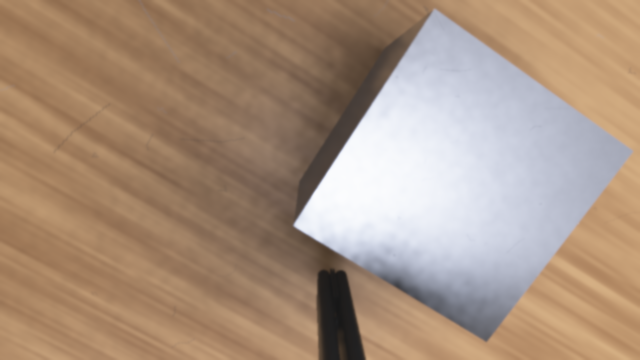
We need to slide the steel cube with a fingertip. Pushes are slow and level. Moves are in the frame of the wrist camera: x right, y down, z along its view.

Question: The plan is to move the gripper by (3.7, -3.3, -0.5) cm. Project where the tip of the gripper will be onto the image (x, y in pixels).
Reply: (436, 198)

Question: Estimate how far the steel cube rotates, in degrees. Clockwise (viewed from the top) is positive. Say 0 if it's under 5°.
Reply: -28

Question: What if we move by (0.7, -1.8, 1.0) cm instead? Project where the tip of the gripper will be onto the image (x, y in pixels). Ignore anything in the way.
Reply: (349, 234)

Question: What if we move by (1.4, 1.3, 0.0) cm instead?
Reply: (369, 323)
